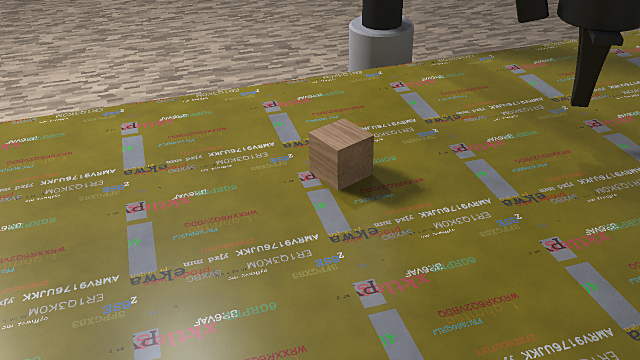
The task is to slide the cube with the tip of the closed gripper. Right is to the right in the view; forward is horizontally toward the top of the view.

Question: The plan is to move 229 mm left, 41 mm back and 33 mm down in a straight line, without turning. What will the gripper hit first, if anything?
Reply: The cube
